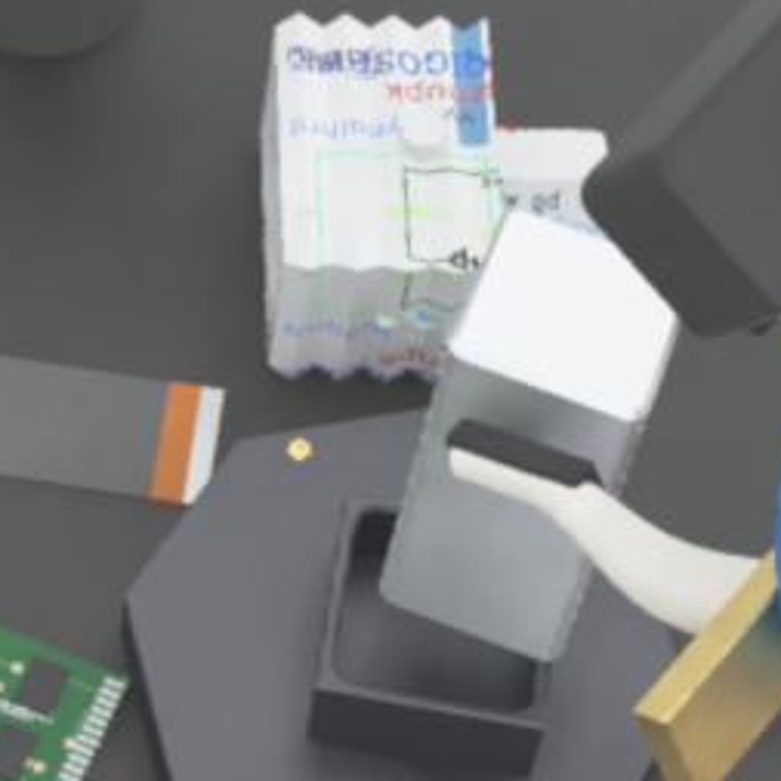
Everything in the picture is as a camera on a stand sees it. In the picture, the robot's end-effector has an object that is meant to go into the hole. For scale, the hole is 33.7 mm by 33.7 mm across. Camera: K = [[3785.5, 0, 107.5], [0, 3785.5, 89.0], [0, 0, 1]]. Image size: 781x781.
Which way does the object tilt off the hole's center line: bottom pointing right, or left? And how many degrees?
left, 2 degrees
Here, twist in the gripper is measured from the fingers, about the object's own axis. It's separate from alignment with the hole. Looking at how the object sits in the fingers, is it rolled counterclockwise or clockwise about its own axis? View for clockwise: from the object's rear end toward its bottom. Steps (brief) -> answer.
Across its bottom, its midline runs from [409, 530] to [575, 592]
Square in the fingers, that would run from [423, 509] to [562, 613]
So it's rolled about 20° counterclockwise
Answer: counterclockwise
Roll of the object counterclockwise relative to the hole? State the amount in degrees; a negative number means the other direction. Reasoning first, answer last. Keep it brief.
Across its bottom, its midline runs from [409, 530] to [575, 592]
Matched to the hole, that would run from [405, 544] to [578, 578]
So it's rolled about 11° clockwise
Answer: -11
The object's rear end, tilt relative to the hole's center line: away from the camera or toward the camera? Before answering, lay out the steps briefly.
Bottom at [492, 561]
50 mm back along its center line: [548, 386]
If it were straight, that would be at [533, 403]
The difference has a component of 20.2 px away from the camera
At about 5.33 px/mm, that's 20.2 / 5.33 = 3.8 mm
Its rear end leans asin(3.8 / 50) = 4° that way, so its bottom points toward the camera
Answer: away
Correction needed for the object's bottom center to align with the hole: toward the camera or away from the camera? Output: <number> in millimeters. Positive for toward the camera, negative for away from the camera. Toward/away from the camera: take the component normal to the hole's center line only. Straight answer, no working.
3.6
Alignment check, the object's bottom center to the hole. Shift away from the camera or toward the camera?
toward
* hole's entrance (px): [444, 606]
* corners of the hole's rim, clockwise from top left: [358, 504], [552, 538], [532, 711], [332, 676]
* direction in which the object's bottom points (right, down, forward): [-0.10, 0.64, 0.76]
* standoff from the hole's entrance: 12.5 mm
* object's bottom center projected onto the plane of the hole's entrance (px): [482, 597]
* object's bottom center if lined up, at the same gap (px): [453, 570]
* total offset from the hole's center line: 6.9 mm
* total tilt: 5 degrees
